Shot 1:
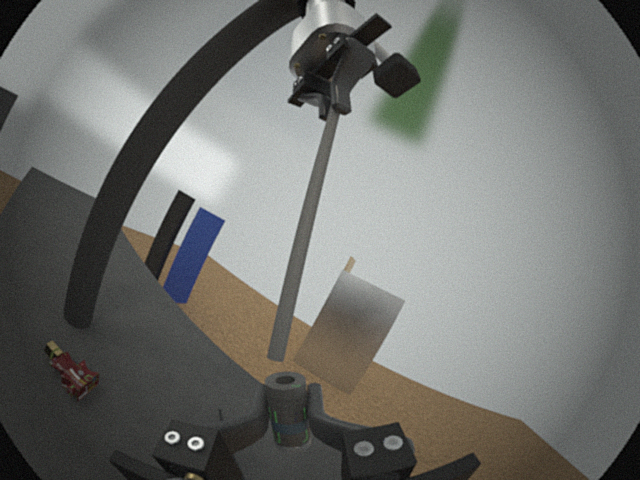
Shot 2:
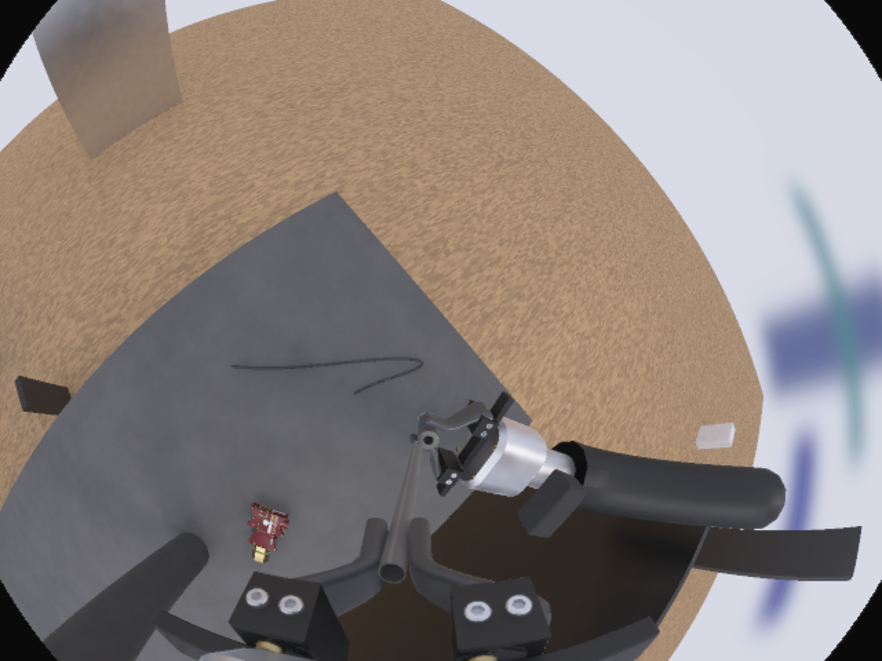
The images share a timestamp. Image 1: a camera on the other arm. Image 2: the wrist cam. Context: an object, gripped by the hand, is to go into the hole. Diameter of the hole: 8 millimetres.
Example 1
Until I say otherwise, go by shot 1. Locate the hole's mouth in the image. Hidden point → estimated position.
[285, 380]

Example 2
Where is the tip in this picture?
[275, 359]

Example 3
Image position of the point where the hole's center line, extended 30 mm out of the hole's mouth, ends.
[279, 308]

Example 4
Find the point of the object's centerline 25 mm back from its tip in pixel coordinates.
[287, 302]

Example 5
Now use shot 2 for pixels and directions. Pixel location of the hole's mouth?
[428, 440]

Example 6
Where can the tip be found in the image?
[417, 445]

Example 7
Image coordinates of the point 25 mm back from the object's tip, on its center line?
[416, 452]

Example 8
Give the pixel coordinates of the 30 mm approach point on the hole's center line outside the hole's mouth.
[429, 461]

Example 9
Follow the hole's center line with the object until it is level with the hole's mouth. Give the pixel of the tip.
[417, 440]

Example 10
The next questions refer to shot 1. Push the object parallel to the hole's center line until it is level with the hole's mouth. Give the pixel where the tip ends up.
[276, 372]

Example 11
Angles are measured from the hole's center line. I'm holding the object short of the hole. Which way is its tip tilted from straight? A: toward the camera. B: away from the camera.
A

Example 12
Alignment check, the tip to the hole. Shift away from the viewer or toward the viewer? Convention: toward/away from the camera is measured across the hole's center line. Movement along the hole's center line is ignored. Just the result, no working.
Toward

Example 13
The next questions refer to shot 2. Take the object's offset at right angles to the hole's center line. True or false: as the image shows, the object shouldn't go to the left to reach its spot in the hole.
True

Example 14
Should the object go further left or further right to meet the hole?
right
